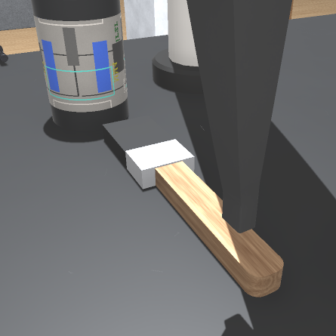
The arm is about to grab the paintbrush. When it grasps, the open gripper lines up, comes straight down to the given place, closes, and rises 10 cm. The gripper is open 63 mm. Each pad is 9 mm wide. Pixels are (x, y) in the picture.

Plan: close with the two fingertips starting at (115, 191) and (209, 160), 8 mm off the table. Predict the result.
It's held firmly, and lifts cleanly.
